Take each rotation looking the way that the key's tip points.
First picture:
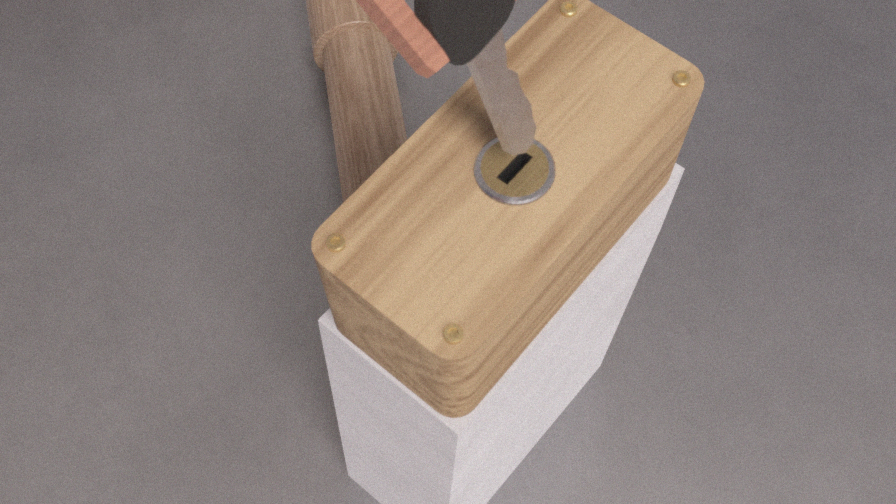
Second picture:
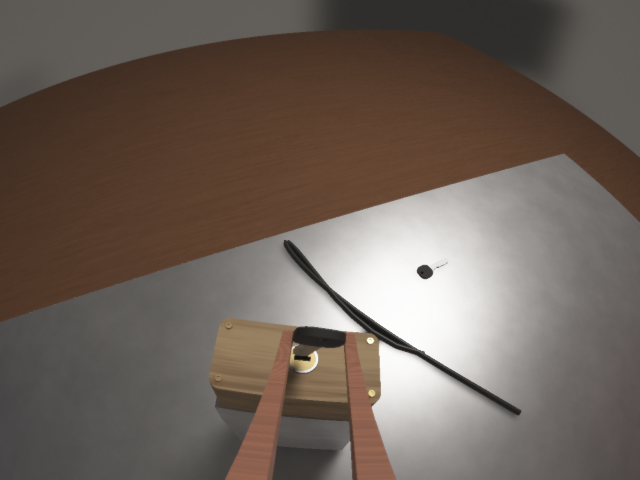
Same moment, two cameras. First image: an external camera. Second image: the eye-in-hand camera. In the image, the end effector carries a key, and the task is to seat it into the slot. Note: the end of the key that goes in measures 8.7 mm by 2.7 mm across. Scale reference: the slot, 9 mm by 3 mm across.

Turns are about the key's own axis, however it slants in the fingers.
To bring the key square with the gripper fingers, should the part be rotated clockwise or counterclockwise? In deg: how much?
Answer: Counterclockwise, 3°
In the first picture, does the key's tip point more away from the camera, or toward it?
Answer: Away
